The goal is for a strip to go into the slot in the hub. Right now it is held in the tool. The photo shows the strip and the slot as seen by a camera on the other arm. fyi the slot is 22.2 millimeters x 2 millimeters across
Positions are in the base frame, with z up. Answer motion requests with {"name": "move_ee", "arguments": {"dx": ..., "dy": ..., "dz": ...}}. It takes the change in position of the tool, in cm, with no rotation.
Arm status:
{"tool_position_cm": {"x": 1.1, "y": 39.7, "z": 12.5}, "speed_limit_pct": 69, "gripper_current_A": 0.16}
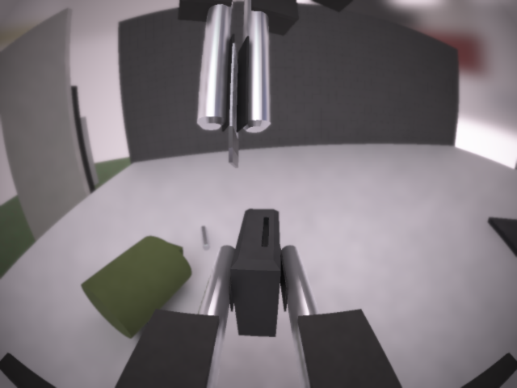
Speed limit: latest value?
69%
